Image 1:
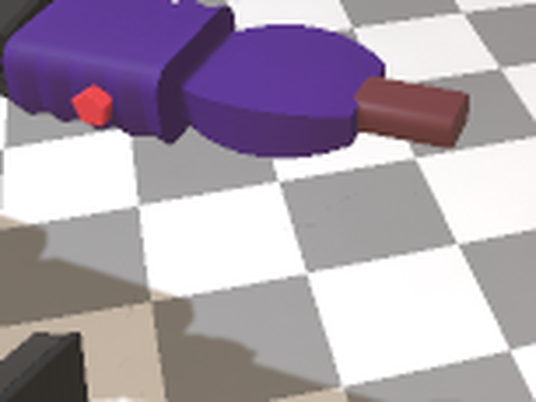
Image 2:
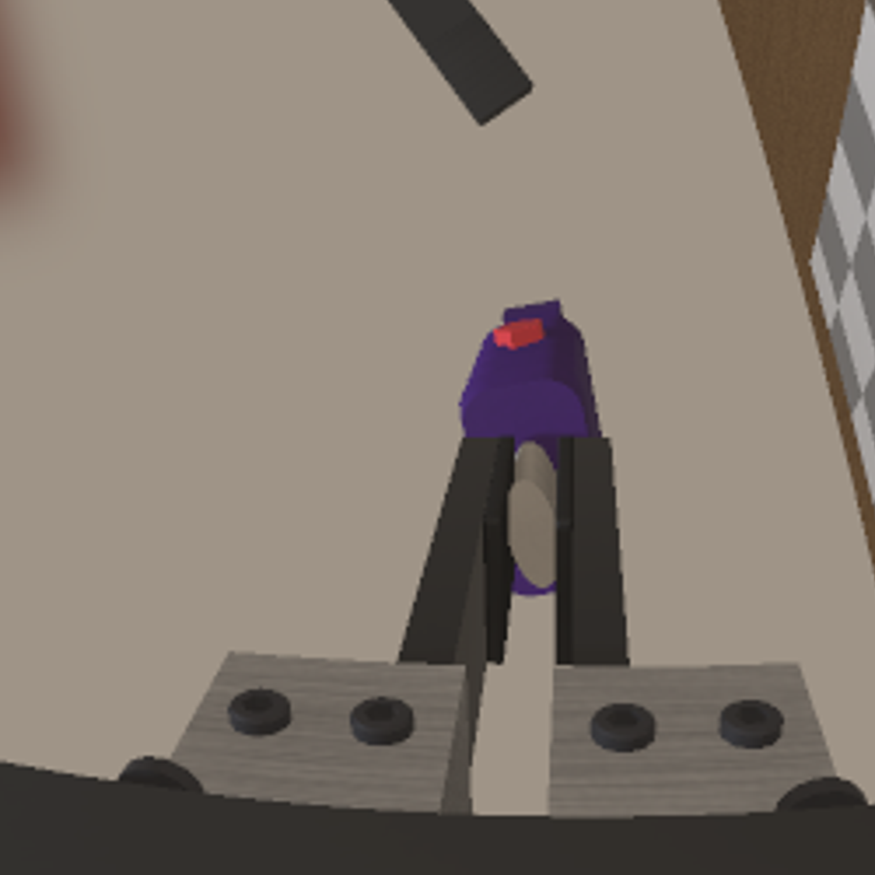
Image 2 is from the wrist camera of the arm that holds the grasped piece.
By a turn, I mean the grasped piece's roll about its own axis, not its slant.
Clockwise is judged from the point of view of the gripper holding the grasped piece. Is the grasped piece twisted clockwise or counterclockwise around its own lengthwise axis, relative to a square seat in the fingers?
counterclockwise
